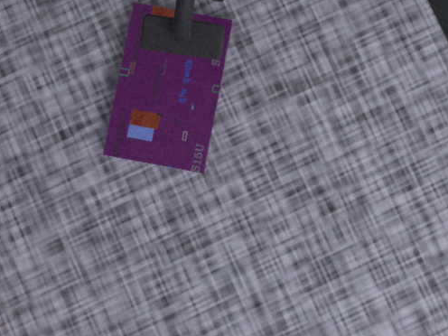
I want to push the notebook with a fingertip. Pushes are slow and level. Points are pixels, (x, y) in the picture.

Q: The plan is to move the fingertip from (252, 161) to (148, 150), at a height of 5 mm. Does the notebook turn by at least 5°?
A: Yes.
